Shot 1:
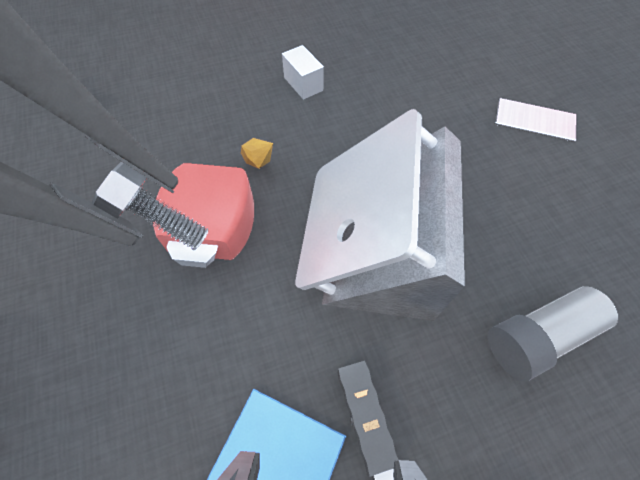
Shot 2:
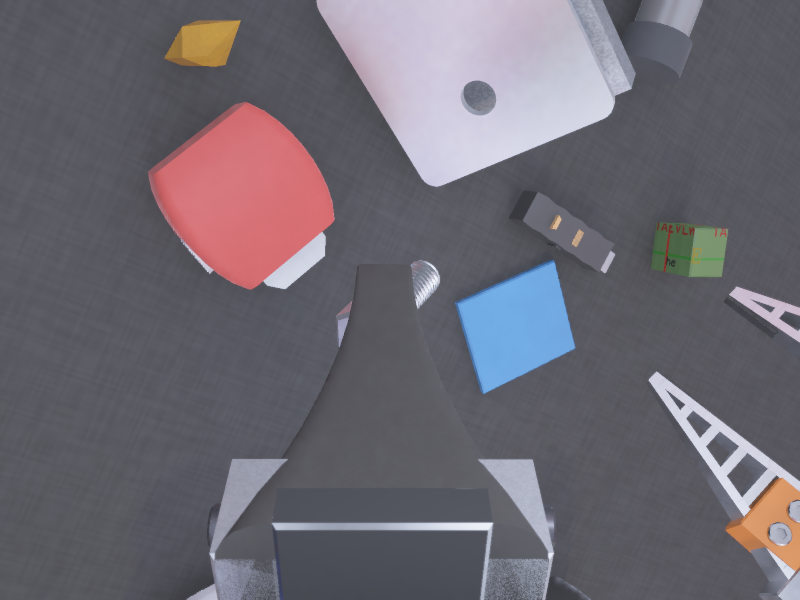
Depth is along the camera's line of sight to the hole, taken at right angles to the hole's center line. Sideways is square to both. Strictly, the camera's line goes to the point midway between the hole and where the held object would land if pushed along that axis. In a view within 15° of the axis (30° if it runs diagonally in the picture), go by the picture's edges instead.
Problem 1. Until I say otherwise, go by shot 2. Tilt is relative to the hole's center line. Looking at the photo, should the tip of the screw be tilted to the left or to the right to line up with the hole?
To the left.
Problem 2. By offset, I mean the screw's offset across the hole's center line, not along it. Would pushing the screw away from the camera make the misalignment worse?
Yes
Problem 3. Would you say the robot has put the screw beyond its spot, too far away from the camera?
Yes
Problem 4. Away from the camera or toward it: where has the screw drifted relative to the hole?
Away from it
